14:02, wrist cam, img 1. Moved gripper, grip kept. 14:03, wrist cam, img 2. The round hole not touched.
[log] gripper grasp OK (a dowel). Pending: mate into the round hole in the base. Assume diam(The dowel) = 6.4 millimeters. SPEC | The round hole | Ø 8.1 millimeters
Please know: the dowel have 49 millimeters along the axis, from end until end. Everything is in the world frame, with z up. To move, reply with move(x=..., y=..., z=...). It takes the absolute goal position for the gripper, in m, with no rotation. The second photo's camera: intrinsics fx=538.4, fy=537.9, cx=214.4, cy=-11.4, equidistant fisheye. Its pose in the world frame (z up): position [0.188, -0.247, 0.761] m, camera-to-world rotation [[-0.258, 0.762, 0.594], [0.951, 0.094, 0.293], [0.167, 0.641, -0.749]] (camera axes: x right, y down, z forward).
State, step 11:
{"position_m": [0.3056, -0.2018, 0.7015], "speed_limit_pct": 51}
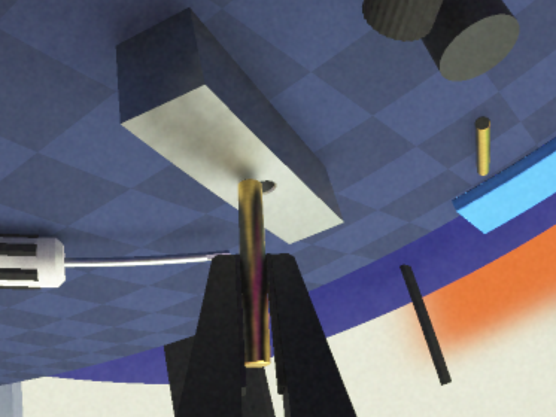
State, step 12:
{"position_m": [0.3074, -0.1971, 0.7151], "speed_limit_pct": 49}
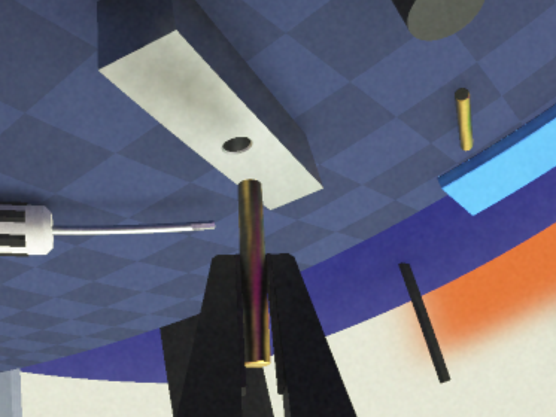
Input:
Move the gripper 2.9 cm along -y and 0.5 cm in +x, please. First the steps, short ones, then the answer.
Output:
Now at [0.3074, -0.1971, 0.7151]
Move by [0.0050, -0.0290, 0.0000]
x: 0.3074 + 0.0050 = 0.3124
y: -0.1971 - 0.0290 = -0.2261
z: 0.7151 + 0.0000 = 0.7151
Final answer: move(x=0.3124, y=-0.2261, z=0.7151)

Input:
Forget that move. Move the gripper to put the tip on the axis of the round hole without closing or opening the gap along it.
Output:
move(x=0.3115, y=-0.1962, z=0.7151)

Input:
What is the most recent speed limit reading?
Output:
49%

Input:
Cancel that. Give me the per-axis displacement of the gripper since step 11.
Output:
[0.0018, 0.0047, 0.0136]
